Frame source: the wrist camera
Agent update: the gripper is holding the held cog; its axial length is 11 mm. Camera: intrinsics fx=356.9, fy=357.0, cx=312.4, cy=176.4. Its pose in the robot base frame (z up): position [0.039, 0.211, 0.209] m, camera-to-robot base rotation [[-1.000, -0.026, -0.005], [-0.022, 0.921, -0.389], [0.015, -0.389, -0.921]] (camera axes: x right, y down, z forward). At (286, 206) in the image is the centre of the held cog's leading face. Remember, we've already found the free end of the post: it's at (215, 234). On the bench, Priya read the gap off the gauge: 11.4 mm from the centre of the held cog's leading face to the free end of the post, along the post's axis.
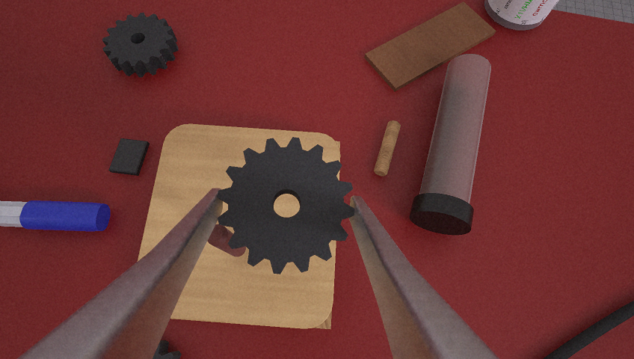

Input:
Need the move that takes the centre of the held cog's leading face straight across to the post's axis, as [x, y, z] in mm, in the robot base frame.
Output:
[26.3, 8.3, -0.8]
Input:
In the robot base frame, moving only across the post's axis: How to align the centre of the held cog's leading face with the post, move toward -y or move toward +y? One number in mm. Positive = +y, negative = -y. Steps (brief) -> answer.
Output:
Move to the right ≈ -26.5 mm, along [-1.00, -0.02, 0.01]
Move toward the bottom of the picture ≈ 7.7 mm, along [-0.02, 1.00, -0.08]
y: -26.5 × -0.02 + 7.7 × 1.0 = 8.2 mm
Final answer: 8.2
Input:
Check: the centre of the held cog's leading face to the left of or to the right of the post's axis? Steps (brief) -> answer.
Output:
Leading end at (286, 206), post at (215, 234)
Gap along the axis ≈ 11.4 mm
Pushed straight on, it lands at (288, 213)
Its miss has a component of 71.4 px to the right
Scale that way ≈ 2.7 px/mm
Offset = 71.4 / 2.7 = 26.4 mm
Final answer: right
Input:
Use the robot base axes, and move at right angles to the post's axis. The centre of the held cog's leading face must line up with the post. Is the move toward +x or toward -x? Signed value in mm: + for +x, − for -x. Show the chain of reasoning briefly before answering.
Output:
Move to the right ≈ -26.5 mm, along [-1.00, -0.02, 0.01]
Move toward the bottom of the picture ≈ 7.7 mm, along [-0.02, 1.00, -0.08]
x: -26.5 × -1.0 + 7.7 × -0.02 = 26.3 mm
Final answer: 26.3
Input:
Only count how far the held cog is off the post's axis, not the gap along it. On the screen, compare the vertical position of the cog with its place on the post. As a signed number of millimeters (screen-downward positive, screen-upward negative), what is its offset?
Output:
-7.7 mm
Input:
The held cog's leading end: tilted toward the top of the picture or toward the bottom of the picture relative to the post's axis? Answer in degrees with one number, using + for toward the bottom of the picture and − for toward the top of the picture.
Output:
-8
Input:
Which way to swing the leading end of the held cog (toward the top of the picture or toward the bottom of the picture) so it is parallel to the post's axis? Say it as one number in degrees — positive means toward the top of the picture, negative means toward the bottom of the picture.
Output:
-8
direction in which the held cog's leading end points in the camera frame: [-0.07, 0.18, 0.98]
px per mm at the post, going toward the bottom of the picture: 2.7
